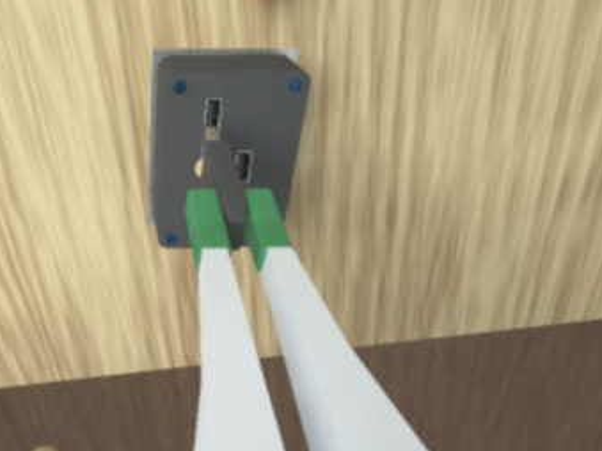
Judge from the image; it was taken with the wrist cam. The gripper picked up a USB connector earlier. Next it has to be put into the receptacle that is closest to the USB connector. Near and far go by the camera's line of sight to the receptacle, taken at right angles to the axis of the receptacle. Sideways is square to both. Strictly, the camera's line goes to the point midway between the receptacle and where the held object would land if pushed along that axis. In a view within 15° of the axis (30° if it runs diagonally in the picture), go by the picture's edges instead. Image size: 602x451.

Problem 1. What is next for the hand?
Swing the USB connector's back end 6° right and 10° closer to the camera, pivoting on its tip. Move the USB connector 5.5 mm right and 2.2 mm closer to the camera. Then slide it straight in.
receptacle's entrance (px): (212, 115)
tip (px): (208, 140)
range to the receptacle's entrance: 20.8 cm
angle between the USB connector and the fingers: 0°
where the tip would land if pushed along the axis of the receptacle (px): (202, 127)
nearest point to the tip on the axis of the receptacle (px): (219, 128)
